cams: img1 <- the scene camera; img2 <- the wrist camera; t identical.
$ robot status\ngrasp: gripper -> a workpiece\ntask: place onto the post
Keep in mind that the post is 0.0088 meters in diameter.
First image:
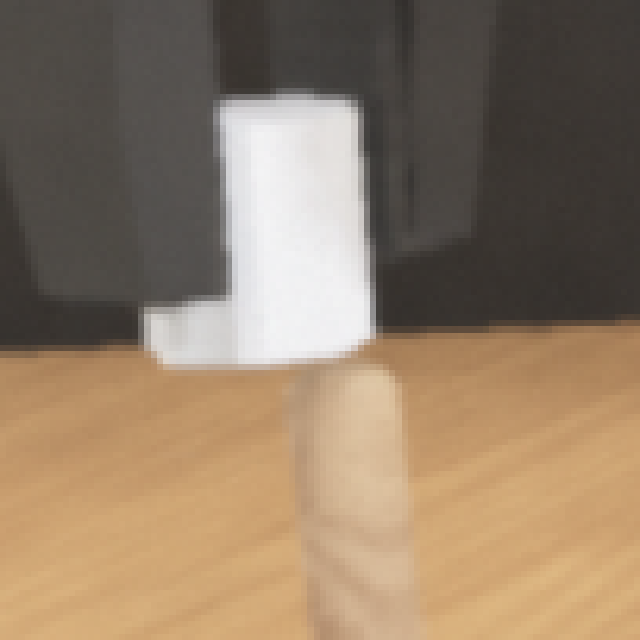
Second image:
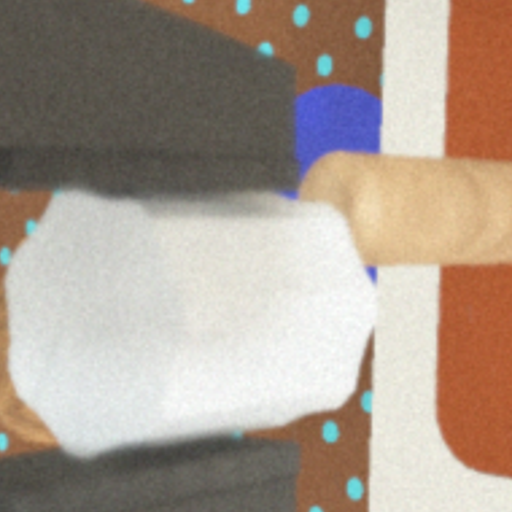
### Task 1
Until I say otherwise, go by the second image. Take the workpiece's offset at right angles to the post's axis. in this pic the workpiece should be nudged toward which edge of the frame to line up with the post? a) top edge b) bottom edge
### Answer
a
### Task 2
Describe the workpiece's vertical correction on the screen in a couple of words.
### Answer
Move it up
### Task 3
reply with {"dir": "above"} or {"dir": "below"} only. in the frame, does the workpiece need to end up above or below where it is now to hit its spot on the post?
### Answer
{"dir": "above"}
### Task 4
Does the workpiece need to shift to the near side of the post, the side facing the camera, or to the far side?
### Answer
near
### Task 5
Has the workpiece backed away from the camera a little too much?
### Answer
Yes
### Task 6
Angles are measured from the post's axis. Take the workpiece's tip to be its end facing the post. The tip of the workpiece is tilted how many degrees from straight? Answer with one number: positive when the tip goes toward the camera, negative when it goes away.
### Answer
-3°
